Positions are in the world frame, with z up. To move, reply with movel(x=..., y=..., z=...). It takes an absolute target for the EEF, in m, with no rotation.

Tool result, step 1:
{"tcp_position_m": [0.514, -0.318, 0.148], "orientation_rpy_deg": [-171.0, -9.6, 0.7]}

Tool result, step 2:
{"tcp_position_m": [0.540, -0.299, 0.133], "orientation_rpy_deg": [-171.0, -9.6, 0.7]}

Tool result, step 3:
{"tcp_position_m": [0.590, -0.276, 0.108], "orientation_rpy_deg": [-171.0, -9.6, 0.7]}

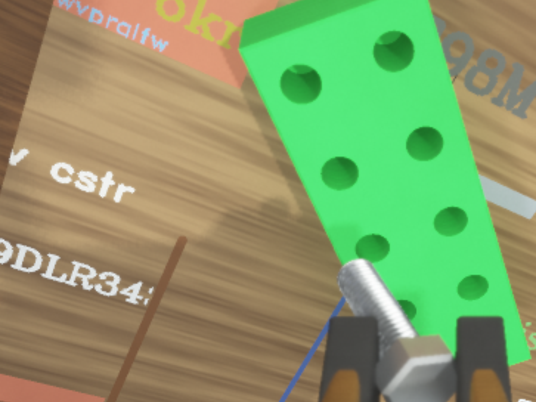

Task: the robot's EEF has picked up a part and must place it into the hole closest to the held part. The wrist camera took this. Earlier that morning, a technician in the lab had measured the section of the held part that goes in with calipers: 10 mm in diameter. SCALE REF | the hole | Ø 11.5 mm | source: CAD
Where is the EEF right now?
[0.590, -0.276, 0.108]
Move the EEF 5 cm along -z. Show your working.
Now at [0.590, -0.276, 0.108]
Move by [0.000, 0.000, -0.050]
x: 0.590 + 0.000 = 0.590
y: -0.276 + 0.000 = -0.276
z: 0.108 - 0.050 = 0.058
Final answer: movel(x=0.590, y=-0.276, z=0.058)
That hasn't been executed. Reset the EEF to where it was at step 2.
movel(x=0.540, y=-0.299, z=0.133)
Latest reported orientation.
[-171.0, -9.6, 0.7]
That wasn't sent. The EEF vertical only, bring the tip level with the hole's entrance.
movel(x=0.590, y=-0.276, z=0.056)
